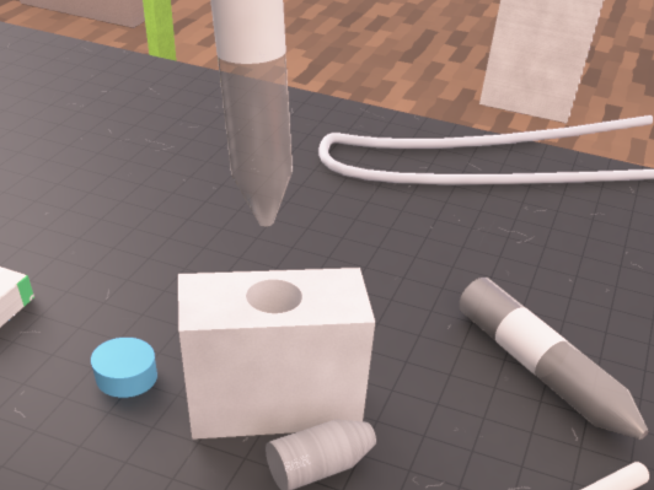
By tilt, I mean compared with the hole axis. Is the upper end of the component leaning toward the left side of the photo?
Yes
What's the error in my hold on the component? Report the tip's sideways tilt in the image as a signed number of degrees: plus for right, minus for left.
4°
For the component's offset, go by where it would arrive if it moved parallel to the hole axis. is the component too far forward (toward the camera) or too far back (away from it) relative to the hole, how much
too far back, 2.1 mm
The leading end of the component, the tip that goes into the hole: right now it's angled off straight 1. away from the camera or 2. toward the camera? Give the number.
2
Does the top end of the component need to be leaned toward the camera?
Yes
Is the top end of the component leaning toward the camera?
No
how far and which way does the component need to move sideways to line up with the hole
3.1 mm right
